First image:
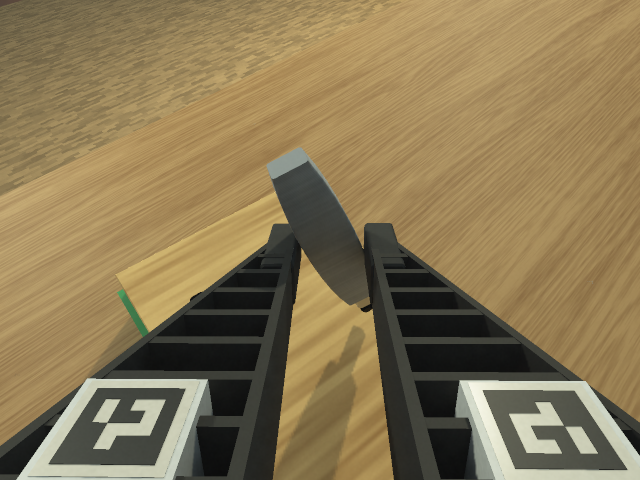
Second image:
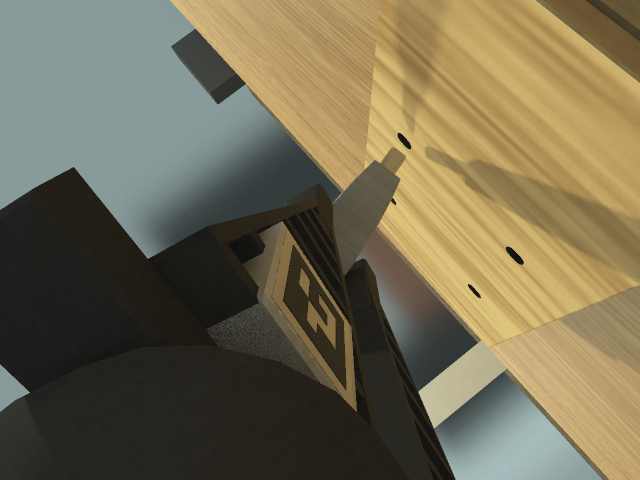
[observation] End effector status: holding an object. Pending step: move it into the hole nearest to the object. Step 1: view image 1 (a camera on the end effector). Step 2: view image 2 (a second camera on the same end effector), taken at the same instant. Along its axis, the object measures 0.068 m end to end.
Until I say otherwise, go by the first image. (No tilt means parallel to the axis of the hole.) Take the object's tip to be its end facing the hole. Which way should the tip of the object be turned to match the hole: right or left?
Left
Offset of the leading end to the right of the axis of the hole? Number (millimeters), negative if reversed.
-1.4
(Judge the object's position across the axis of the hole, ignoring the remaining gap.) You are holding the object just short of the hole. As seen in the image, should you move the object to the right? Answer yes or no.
Yes
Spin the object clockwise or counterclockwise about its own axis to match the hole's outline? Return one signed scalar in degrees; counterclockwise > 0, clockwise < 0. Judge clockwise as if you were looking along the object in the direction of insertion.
19
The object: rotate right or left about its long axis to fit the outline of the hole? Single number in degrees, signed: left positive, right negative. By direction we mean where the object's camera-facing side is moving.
-19
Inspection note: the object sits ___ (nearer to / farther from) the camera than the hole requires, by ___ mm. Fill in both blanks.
Nearer to, 1.5 mm
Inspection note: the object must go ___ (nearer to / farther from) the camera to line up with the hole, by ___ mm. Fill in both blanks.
Farther from, 1.5 mm
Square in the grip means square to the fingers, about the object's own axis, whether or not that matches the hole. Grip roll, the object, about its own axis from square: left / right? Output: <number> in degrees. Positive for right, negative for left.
20
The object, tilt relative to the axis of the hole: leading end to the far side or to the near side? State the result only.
Far side
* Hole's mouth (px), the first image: x=368, y=305
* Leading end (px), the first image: x=364, y=302
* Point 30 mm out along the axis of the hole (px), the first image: x=373, y=250
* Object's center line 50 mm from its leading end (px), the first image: x=313, y=211
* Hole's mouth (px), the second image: x=404, y=141
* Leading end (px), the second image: x=398, y=152
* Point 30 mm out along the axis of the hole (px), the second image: x=323, y=197
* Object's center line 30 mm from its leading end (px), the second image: x=339, y=235
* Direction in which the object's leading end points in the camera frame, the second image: [0.58, -0.81, 0.11]
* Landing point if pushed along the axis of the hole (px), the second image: x=408, y=145
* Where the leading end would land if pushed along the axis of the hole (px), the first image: x=363, y=308
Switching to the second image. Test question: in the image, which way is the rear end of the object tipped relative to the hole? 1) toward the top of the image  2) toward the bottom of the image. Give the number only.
2
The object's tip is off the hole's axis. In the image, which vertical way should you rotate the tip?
Down
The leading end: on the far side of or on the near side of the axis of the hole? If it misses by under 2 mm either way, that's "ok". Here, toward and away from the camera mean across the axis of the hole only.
ok
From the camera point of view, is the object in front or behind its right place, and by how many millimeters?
In front, 0.7 mm
